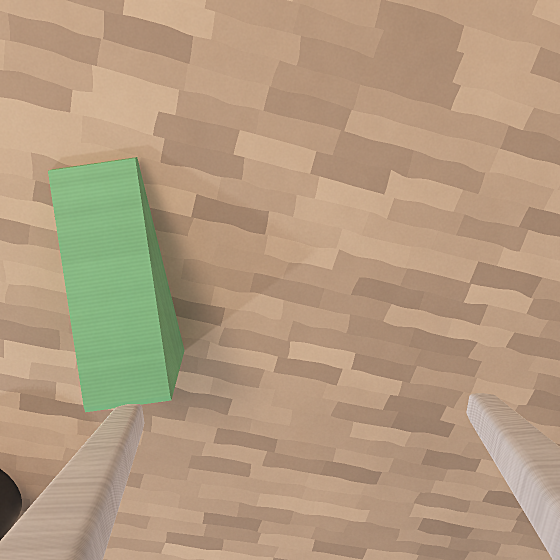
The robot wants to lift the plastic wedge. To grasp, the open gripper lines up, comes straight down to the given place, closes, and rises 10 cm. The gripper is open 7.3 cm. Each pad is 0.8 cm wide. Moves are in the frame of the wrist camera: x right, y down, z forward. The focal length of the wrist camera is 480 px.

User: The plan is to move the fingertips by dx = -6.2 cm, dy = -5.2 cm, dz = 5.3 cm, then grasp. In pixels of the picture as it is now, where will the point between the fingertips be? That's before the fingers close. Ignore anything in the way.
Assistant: [114, 210]

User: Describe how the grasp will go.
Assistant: It's held firmly, and lifts cleanly.

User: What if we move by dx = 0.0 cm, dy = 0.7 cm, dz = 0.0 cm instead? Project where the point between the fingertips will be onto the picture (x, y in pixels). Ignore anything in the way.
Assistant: [306, 440]

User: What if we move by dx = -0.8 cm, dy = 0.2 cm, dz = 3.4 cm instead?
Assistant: [275, 386]

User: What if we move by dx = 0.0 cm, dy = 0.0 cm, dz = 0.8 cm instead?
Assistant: [305, 400]

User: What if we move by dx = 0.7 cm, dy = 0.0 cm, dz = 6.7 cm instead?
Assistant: [316, 359]

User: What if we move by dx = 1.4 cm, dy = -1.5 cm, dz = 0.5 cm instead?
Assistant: [368, 338]

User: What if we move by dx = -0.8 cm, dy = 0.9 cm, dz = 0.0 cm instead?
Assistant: [270, 451]

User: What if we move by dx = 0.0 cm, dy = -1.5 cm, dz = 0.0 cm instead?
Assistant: [307, 343]
